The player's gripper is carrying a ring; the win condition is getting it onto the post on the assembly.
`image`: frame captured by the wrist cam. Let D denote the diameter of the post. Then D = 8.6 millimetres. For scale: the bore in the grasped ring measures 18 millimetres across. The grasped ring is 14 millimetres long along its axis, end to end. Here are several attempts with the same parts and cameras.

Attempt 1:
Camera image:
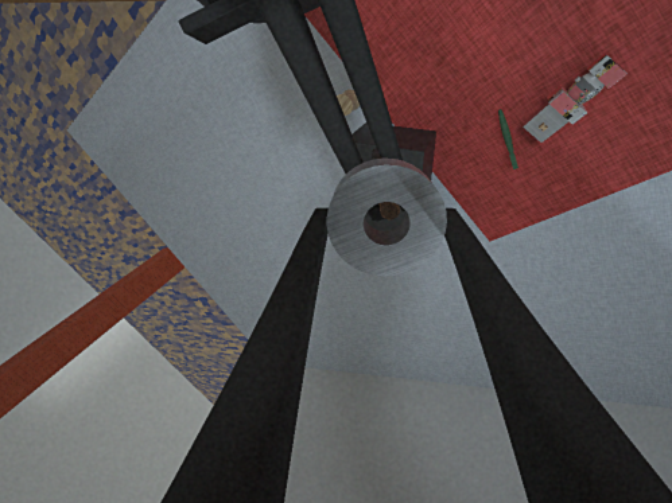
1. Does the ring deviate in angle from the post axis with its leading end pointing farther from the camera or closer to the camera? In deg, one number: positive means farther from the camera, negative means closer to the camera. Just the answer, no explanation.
0.1
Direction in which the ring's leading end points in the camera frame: [0.00, -0.32, 0.95]
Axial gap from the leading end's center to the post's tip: 0.2 mm

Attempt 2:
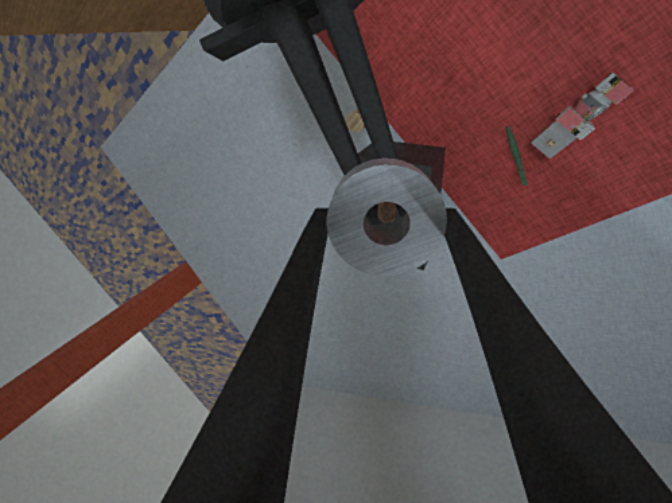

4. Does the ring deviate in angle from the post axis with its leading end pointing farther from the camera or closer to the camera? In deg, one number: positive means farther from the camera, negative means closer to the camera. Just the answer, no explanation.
-4.0
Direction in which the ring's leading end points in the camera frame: [0.00, -0.32, 0.95]
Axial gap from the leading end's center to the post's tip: 4.6 mm

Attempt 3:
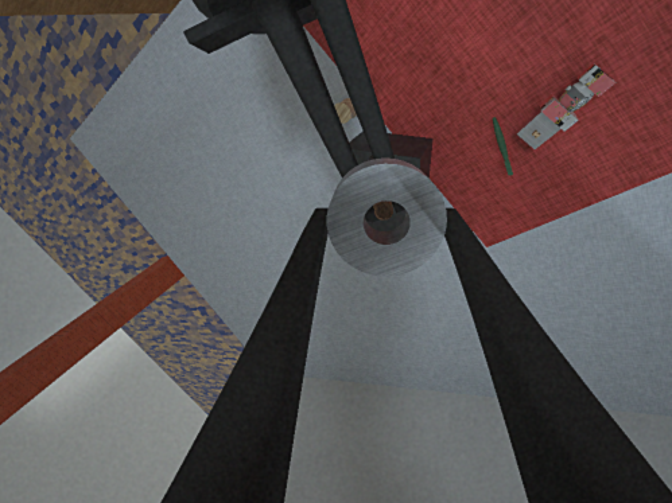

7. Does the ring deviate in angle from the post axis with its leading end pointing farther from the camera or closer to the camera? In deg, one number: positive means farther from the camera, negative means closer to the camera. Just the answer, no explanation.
0.0
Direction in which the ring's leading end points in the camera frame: [0.00, -0.29, 0.96]
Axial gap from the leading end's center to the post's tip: 4.9 mm

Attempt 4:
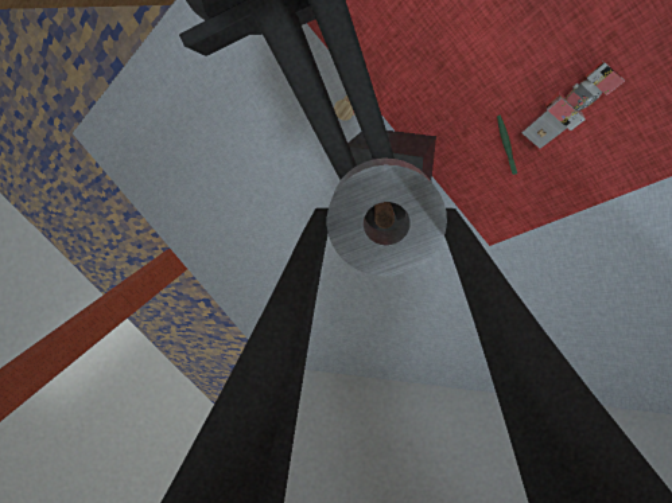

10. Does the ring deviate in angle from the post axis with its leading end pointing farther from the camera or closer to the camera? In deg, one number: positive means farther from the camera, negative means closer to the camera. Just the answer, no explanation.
-0.4
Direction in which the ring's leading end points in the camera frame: [0.00, -0.32, 0.95]
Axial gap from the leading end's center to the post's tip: 1.2 mm

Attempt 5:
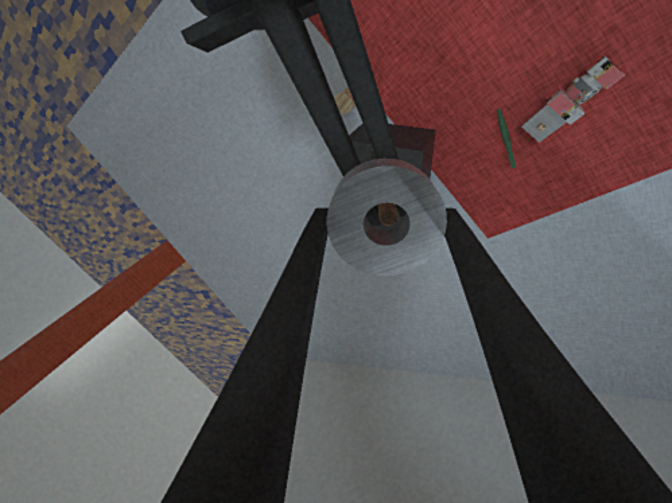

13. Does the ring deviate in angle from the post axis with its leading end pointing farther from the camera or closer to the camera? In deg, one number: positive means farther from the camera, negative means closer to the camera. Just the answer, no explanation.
0.1
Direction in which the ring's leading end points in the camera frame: [0.01, -0.34, 0.94]
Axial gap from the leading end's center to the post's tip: 3.1 mm

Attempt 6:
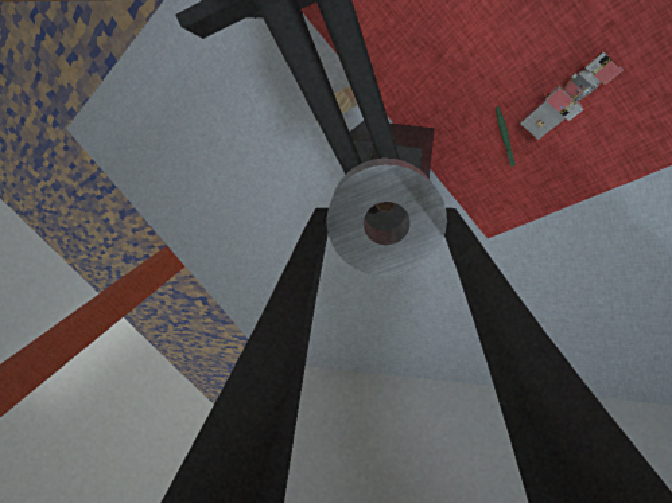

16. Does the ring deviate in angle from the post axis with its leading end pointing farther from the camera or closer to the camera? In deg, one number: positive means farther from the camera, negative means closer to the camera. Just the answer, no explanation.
0.0
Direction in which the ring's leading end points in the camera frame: [0.00, -0.32, 0.95]
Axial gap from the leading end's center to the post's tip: 2.7 mm

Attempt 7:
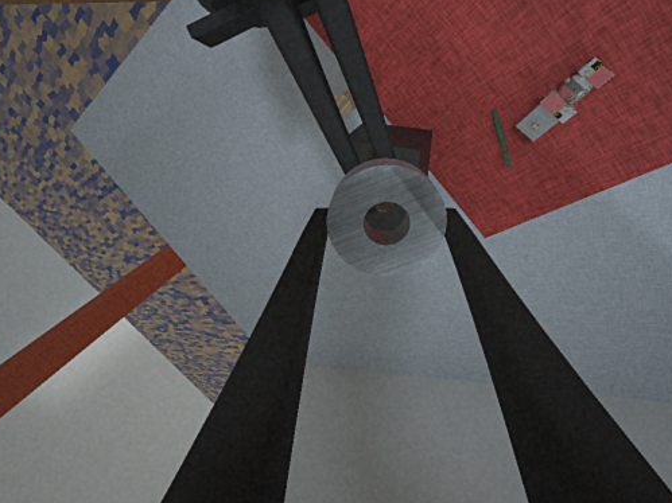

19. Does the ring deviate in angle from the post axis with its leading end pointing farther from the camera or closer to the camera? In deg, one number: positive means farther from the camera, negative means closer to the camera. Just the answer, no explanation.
0.0
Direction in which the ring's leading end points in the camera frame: [0.00, -0.32, 0.95]
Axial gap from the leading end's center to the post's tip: 10.2 mm

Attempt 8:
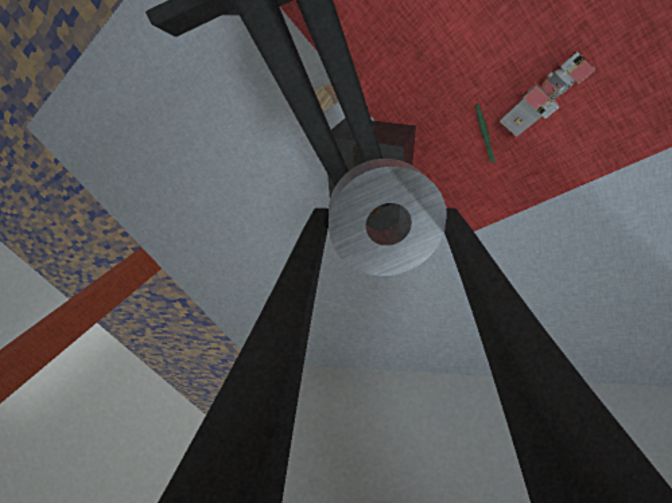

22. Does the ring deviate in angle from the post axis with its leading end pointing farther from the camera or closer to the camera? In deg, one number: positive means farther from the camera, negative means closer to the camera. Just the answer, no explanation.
-2.0
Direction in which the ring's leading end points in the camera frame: [-0.13, -0.35, 0.93]
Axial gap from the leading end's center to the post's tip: 1.7 mm
